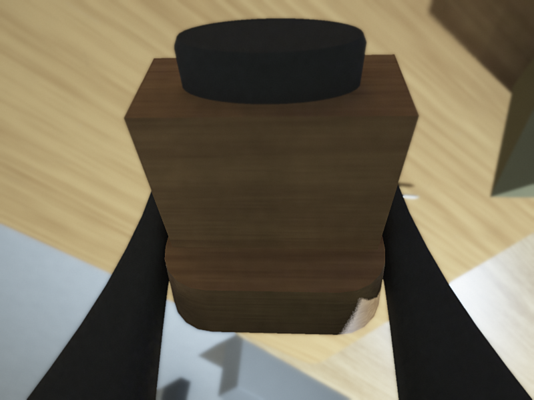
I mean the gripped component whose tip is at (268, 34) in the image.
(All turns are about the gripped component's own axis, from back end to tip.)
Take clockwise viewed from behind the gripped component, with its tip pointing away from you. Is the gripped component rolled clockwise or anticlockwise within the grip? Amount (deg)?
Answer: anticlockwise, 1.6 degrees
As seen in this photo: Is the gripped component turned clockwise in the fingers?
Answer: yes
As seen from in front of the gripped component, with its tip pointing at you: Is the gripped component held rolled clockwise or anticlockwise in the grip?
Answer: clockwise
